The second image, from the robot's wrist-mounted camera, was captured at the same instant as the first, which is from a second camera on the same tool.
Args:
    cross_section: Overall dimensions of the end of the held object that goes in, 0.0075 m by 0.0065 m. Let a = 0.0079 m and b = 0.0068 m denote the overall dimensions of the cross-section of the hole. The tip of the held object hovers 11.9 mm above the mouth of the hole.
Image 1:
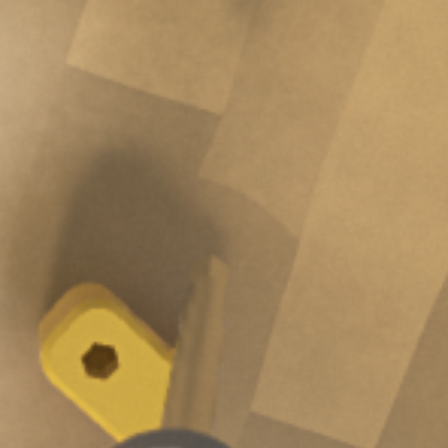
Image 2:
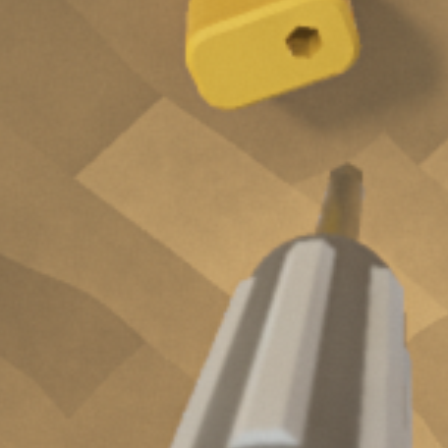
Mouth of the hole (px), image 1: x=100, y=361
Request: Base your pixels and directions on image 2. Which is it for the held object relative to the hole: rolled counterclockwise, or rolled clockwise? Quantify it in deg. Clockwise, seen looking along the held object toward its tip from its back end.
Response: Clockwise, 20.9 degrees
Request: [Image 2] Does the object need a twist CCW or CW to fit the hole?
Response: It needs a 20.9° twist CCW.
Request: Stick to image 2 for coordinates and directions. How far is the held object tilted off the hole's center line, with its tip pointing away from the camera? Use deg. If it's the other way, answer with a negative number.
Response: 19.5
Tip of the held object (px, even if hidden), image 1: x=210, y=273
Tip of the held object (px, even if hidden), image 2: x=346, y=179
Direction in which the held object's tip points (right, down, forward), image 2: [0.07, -0.20, 0.98]
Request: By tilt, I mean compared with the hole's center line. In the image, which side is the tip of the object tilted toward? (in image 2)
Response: Right
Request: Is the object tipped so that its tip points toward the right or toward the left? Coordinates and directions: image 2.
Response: Its tip points toward the right.
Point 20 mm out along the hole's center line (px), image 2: x=310, y=88
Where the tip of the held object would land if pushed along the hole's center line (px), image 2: x=341, y=149
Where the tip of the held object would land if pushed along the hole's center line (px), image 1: x=199, y=265
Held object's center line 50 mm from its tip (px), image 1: x=189, y=406
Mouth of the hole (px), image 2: x=304, y=42
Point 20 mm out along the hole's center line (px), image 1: x=109, y=384
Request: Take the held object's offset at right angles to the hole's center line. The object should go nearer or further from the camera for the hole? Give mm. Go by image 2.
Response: Nearer, 26 mm.
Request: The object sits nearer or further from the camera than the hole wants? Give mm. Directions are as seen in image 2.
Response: Further, 26 mm.
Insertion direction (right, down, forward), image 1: [-0.12, -0.28, 0.95]
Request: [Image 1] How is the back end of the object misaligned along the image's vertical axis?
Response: Tilted down
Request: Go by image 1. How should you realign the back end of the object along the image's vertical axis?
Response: Tilt it up
